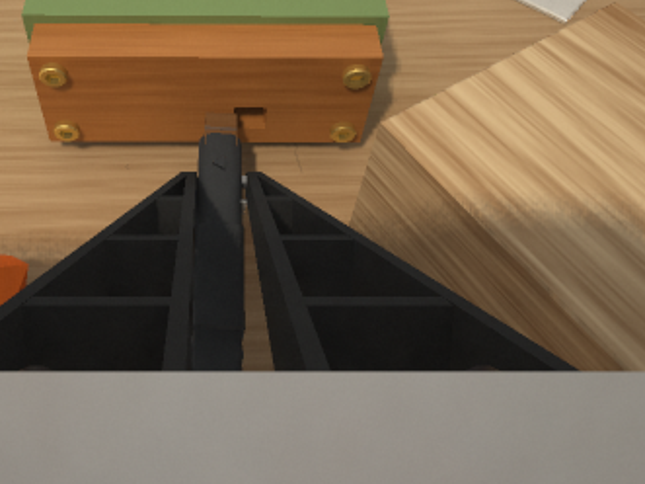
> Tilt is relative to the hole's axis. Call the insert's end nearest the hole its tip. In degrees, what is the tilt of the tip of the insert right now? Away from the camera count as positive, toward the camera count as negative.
-2°
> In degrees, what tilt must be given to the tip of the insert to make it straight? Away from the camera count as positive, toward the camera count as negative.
+2°
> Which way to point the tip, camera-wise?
Away from the camera.
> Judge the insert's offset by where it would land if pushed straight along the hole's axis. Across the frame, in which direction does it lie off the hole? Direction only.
left
